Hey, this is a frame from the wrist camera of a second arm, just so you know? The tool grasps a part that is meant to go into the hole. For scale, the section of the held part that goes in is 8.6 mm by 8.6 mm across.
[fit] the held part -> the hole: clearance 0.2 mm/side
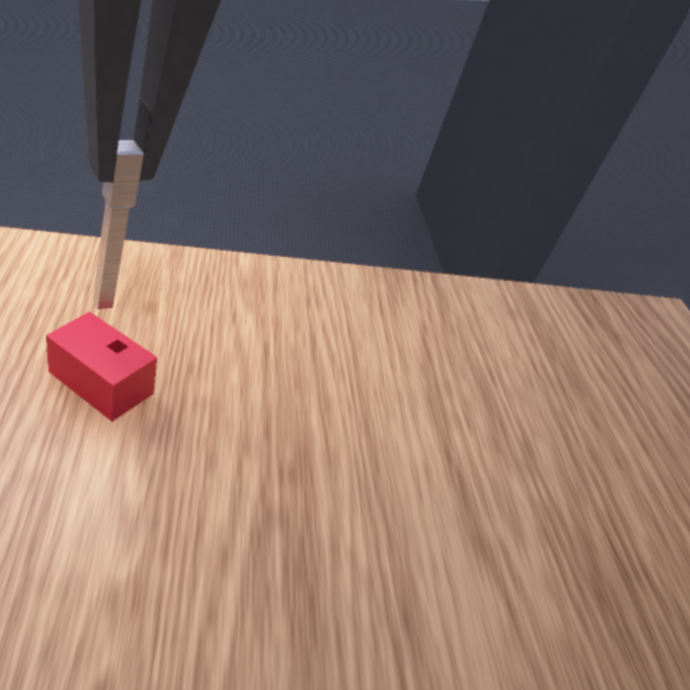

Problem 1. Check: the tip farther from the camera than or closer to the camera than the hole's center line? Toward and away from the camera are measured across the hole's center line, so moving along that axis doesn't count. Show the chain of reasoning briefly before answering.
Tip at x=102, y=304, hole at x=117, y=346
Gap along the axis ≈ 20.0 mm
Pushed straight in, it lands at x=102, y=334
Its miss has a component of 12.0 px farther from the camera
Scale that way ≈ 1.18 px/mm
Offset = 12.0 / 1.18 = 10.2 mm
Answer: farther
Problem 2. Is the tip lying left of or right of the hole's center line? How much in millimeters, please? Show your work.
Tip at x=102, y=304, hole at x=117, y=346
Gap along the axis ≈ 20.0 mm
Pushed straight in, it lands at x=102, y=334
Its miss has a component of 15.4 px left
Scale that way ≈ 1.85 px/mm
Offset = 15.4 / 1.85 = 8.3 mm
Answer: left, 8.3 mm
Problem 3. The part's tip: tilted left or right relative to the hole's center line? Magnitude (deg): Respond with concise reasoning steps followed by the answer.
Tip at x=102, y=304
50 mm back along its center line: x=115, y=220
If it were straight, that would be at x=104, y=218
The difference has a component of 11.3 px right
At about 2.12 px/mm, that's 11.3 / 2.12 = 5.3 mm
Its back end leans asin(5.3 / 50) = 6° that way, so its tip points left
Answer: left, 6°
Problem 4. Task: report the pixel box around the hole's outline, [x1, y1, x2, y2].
[105, 338, 129, 354]
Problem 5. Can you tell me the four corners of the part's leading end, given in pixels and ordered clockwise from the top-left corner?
x=93, y=300, x=107, y=299, x=111, y=308, x=98, y=309
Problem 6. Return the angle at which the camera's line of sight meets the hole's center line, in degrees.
50°
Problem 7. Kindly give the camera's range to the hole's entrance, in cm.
34.3 cm
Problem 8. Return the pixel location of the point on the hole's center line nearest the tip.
x=118, y=316
